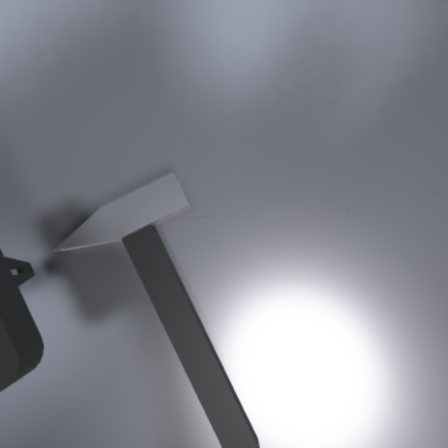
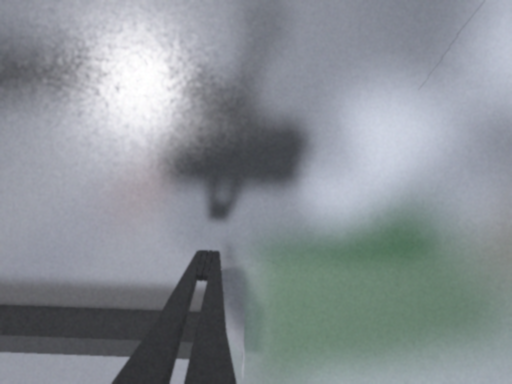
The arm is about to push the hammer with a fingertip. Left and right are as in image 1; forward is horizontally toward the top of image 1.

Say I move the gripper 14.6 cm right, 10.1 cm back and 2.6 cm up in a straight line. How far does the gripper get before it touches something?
All the way
